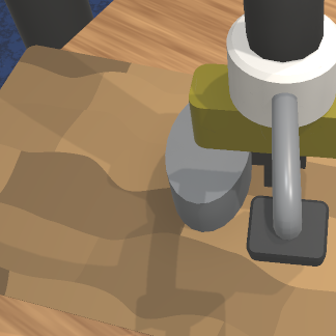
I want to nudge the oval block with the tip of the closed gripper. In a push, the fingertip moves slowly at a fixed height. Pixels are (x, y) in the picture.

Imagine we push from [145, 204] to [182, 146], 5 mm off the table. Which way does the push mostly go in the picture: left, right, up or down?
up

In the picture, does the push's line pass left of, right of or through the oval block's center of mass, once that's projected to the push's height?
Left of it

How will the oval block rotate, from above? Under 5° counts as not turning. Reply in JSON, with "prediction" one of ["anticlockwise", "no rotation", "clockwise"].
{"prediction": "clockwise"}
